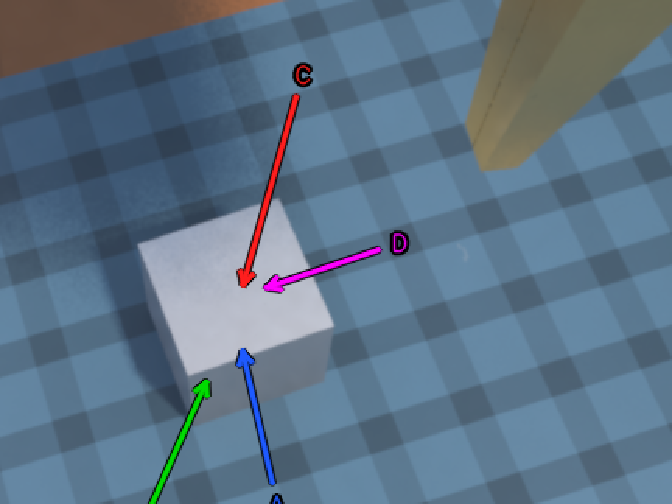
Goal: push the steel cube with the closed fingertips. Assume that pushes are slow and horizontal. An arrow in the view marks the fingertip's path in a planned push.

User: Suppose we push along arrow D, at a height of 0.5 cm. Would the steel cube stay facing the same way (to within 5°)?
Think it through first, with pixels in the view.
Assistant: The push goes from [378, 249] to [266, 287].
In the view, it goes mostly left.
The center of mass is at [234, 315]. Projected to the push's height, it's at [234, 334].
The push's line passes above the center of mass.
Pushing left, above the center of mass, turns it counterclockwise.
Answer: No.
